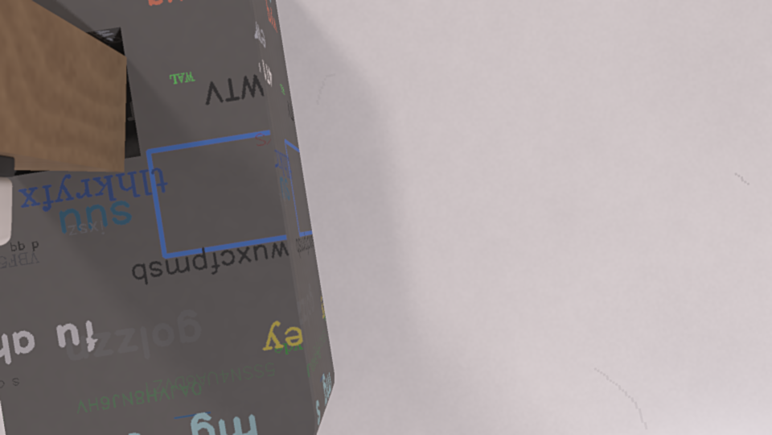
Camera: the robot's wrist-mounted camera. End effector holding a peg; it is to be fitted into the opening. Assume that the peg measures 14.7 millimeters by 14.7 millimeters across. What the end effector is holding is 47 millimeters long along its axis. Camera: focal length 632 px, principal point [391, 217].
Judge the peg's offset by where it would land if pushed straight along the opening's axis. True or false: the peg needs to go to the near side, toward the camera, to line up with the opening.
False

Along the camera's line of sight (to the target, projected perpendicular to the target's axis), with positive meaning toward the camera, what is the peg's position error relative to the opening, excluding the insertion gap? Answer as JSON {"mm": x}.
{"mm": 0.8}

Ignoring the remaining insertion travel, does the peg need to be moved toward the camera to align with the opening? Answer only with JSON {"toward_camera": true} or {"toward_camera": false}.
{"toward_camera": false}

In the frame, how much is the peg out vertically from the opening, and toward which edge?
1.4 mm, toward the bottom edge

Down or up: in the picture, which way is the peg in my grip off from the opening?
down

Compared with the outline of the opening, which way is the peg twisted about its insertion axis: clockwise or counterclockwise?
It's twisted clockwise.
